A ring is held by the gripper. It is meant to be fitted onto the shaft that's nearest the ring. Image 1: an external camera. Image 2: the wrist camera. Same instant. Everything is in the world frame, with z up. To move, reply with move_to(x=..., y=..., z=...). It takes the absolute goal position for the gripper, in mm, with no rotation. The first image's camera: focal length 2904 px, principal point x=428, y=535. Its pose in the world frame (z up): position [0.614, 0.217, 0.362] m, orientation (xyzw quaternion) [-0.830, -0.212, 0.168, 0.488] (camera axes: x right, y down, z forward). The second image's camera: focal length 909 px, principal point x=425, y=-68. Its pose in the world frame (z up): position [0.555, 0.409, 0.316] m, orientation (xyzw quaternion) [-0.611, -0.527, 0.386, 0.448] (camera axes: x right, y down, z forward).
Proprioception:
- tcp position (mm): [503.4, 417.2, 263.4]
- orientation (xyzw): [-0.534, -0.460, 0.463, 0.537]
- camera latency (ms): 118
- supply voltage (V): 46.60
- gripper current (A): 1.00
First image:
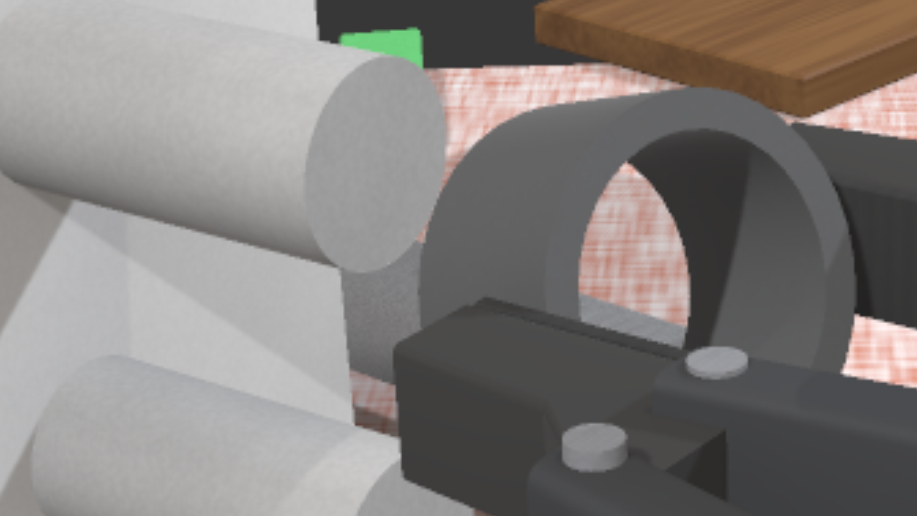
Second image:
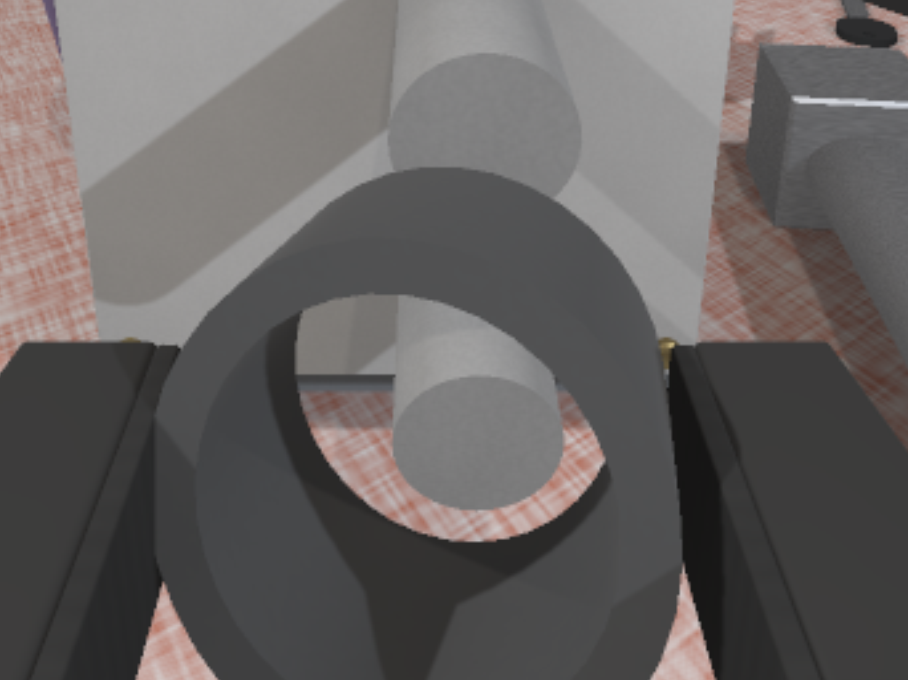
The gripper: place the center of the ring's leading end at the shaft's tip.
move_to(x=478.9, y=425.0, z=269.3)
